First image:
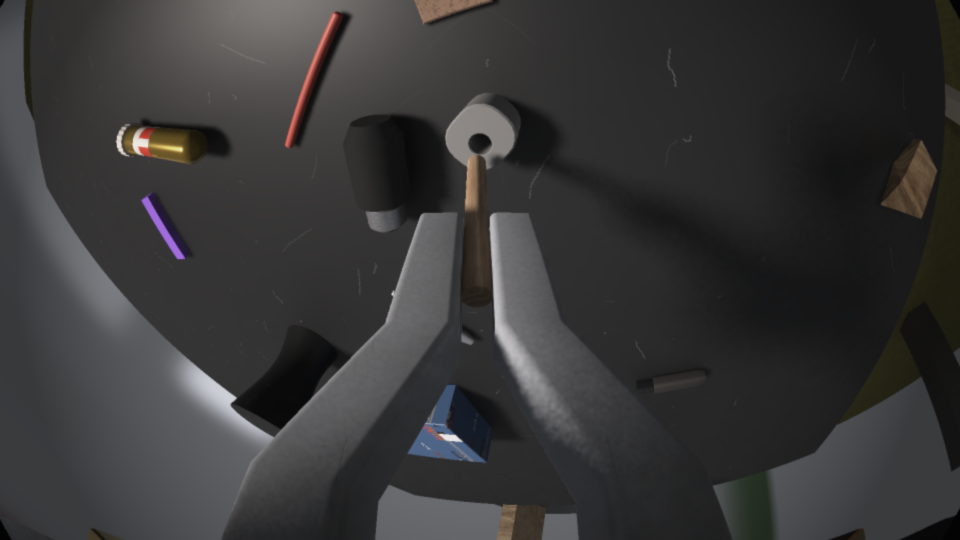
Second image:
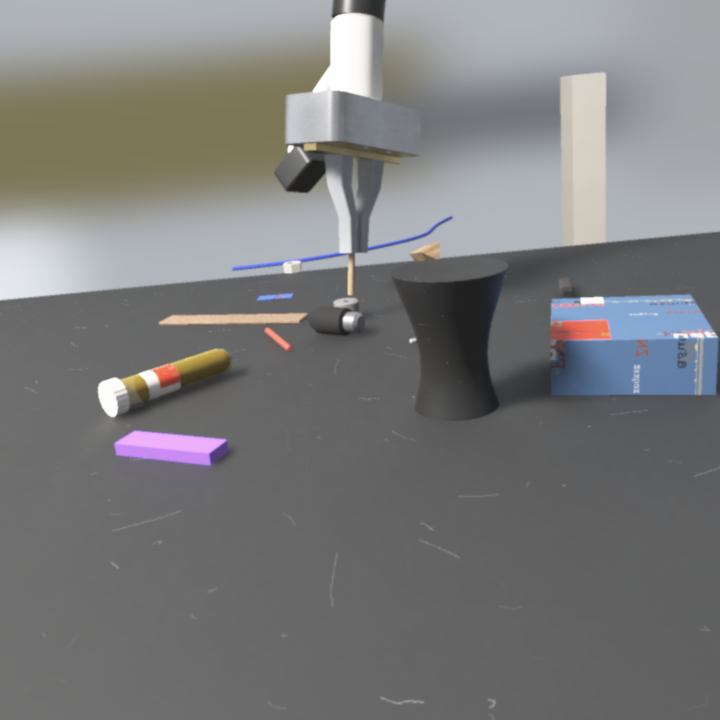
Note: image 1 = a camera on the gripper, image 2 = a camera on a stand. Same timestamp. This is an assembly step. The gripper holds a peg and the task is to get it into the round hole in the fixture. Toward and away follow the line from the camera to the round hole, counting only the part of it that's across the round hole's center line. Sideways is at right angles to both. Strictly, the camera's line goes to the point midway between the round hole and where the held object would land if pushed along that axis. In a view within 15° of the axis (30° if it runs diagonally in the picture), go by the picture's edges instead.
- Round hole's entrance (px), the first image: (480, 144)
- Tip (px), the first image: (476, 163)
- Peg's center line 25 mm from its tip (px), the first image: (476, 204)
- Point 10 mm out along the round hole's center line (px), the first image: (474, 156)
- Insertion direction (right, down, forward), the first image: [0.19, -0.65, 0.74]
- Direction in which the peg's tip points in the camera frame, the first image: [0.00, -0.67, 0.75]
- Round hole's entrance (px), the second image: (347, 301)
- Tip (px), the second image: (351, 294)
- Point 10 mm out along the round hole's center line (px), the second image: (346, 289)
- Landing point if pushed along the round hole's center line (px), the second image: (351, 301)
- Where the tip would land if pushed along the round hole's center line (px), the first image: (480, 156)
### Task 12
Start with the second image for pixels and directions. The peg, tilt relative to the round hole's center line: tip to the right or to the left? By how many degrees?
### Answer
Left, 7 degrees
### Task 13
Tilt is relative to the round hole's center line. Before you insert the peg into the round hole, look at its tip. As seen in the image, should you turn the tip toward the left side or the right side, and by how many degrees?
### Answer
The right side, 7 degrees
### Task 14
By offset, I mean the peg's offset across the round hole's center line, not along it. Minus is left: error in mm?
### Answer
3.4 mm
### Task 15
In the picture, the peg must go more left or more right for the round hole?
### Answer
More left
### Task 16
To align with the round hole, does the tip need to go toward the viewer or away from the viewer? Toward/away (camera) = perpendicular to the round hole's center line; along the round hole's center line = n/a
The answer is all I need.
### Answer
Away
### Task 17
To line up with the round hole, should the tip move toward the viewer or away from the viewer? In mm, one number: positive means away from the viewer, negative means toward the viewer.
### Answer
2.5
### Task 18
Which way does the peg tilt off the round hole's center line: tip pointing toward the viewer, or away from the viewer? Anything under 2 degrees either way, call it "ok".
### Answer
Toward
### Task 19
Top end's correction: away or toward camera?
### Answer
toward
